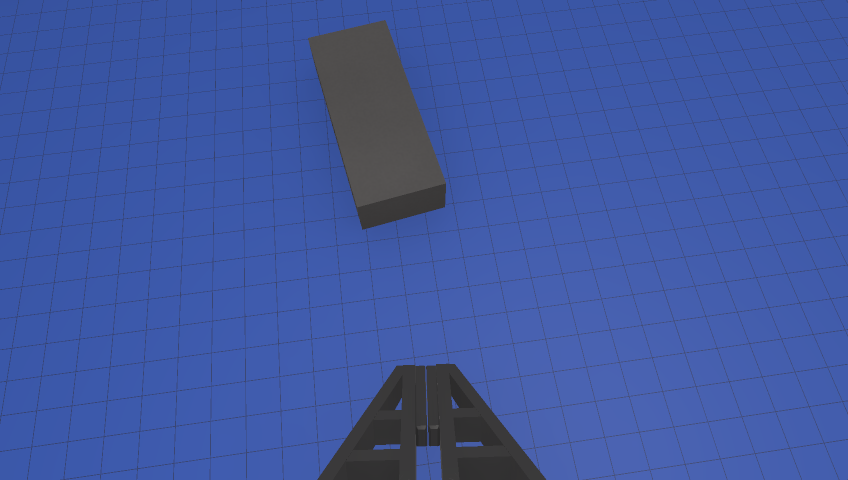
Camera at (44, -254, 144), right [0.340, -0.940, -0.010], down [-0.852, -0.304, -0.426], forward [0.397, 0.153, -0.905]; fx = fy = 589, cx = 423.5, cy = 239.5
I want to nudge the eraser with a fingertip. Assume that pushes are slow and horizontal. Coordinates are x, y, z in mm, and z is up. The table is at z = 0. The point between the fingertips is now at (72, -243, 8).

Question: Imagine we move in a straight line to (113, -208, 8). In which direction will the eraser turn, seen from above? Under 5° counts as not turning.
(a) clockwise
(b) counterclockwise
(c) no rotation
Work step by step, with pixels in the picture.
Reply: The push goes from (425, 373) to (356, 184).
In the picture, it goes mostly up.
The center of mass is at (374, 120). Projected to the push's height, it's at (373, 116).
The push's line passes left of the center of mass.
Pushing up, left of the center of mass, turns it clockwise.
Answer: a

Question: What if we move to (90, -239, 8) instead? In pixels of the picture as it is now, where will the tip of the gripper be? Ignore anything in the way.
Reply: (436, 299)
